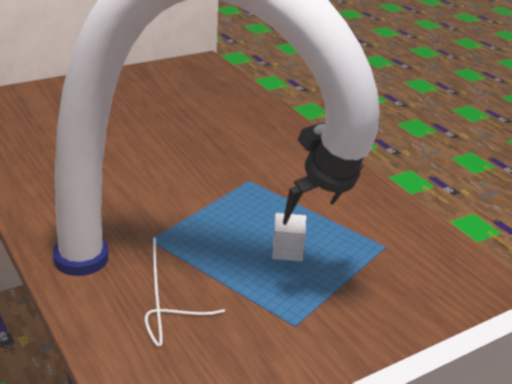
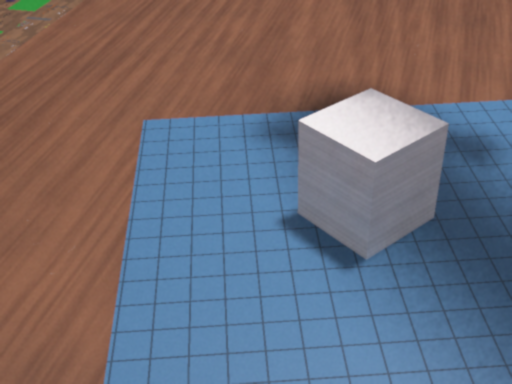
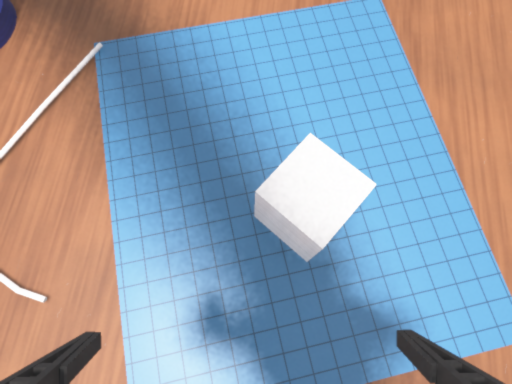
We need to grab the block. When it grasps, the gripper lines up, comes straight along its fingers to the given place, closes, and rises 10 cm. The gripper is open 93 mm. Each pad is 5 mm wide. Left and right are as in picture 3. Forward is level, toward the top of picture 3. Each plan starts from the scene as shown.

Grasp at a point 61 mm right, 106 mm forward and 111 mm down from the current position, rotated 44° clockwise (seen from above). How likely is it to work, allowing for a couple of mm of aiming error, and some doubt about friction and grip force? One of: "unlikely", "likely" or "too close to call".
likely

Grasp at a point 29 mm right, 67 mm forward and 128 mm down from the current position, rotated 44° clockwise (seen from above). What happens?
It's held firmly, and lifts cleanly.

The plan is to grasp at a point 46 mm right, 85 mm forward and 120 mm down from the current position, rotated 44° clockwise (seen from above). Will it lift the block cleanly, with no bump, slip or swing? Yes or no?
Yes

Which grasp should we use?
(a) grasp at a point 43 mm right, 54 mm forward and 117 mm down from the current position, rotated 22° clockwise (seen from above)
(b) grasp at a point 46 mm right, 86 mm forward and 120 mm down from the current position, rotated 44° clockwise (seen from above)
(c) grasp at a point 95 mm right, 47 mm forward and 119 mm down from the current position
(b)
